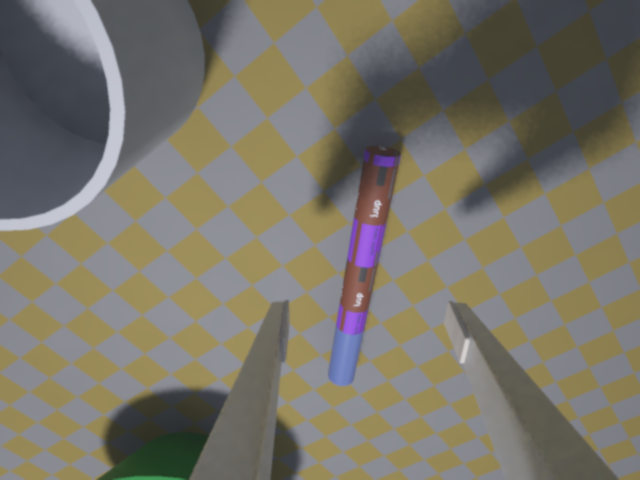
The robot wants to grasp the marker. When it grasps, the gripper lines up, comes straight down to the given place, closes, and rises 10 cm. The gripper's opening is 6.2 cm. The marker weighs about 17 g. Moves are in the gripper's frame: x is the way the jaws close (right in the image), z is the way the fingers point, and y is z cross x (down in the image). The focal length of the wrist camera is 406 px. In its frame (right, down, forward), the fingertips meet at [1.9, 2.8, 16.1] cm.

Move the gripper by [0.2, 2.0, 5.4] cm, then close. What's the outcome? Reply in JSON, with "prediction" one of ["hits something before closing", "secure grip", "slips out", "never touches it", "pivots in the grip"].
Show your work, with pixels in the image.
Open fingertips: [300, 277] and [415, 277]
Their height above the table: 0.4 cm
Way in: clear.
The fingers overlap it by 1.2 cm from their tips.
Width at the pads: 1.6 cm
Once gripped, the pads press on it about 5° from head-on.
Weight: about 17 g
Center of mass: [358, 281], 0.0 cm horizontally from the middle of where it's gripped
The pads can hold that.
Answer: {"prediction": "secure grip"}

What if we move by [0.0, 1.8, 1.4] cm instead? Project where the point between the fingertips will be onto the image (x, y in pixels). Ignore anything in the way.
[362, 323]
